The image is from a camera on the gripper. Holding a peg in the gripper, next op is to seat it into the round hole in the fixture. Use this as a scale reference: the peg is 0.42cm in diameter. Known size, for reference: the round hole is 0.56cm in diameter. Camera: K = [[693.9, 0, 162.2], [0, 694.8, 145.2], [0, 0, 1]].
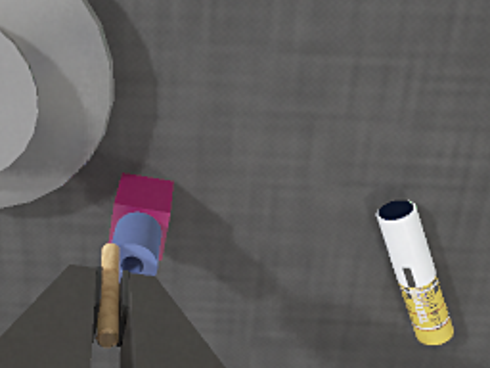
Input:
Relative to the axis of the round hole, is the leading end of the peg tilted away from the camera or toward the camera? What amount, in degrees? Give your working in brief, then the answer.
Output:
Leading end at x=111, y=250
30 mm back along its center line: x=108, y=320
If it were straight, that would be at x=91, y=332
The difference has a component of 13.7 px toward the camera
At about 4.09 px/mm, that's 13.7 / 4.09 = 3.3 mm
Its rear end leans asin(3.3 / 30) = 6° that way, so its leading end points away from the camera
So: away, 6 deg

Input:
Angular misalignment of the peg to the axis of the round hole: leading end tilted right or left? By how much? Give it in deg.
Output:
left, 5 deg

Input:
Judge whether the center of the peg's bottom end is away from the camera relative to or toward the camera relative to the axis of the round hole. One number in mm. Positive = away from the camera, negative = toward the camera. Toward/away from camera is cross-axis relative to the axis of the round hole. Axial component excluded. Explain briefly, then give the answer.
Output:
Leading end at x=111, y=250, round hole at x=132, y=265
Gap along the axis ≈ 1.2 mm
Pushed straight in, it lands at x=111, y=247
Its miss has a component of 14.1 px toward the camera
Scale that way ≈ 3.53 px/mm
Offset = 14.1 / 3.53 = 4.0 mm
So: -4.0

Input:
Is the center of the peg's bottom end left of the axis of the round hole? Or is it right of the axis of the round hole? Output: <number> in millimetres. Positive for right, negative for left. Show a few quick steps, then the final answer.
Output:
Leading end at x=111, y=250, round hole at x=132, y=265
Gap along the axis ≈ 1.2 mm
Pushed straight in, it lands at x=111, y=247
Its miss has a component of 23.7 px left
Scale that way ≈ 4.18 px/mm
Offset = 23.7 / 4.18 = 5.7 mm
So: -5.7
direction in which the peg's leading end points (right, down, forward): [-0.05, -0.32, 0.95]
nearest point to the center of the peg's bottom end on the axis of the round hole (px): x=131, y=268
